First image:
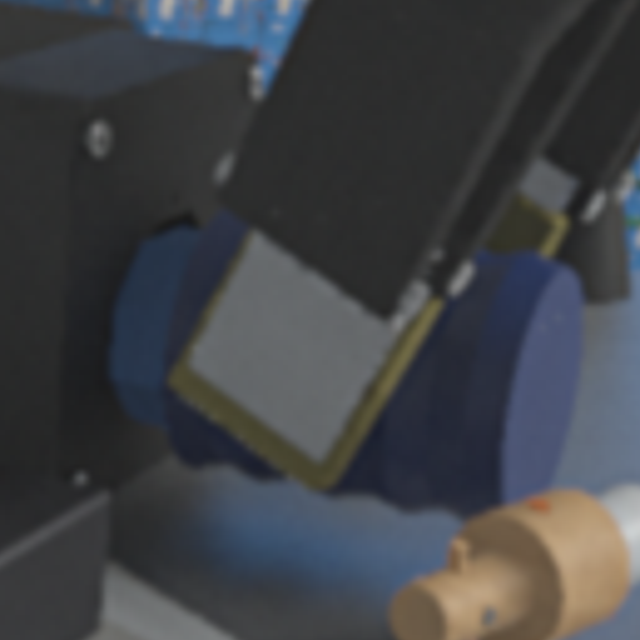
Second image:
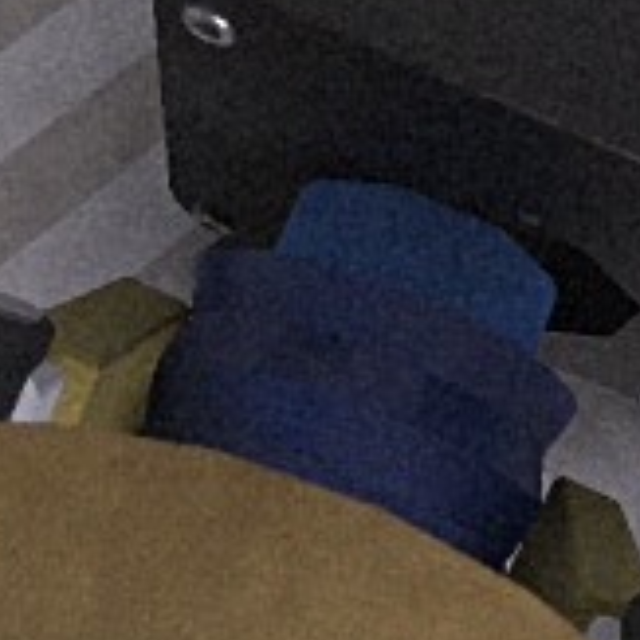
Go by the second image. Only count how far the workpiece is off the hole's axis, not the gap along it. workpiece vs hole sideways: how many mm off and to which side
7.4 mm, left
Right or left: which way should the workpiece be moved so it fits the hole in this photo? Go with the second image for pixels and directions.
right
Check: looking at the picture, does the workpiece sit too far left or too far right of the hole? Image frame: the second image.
Too far left
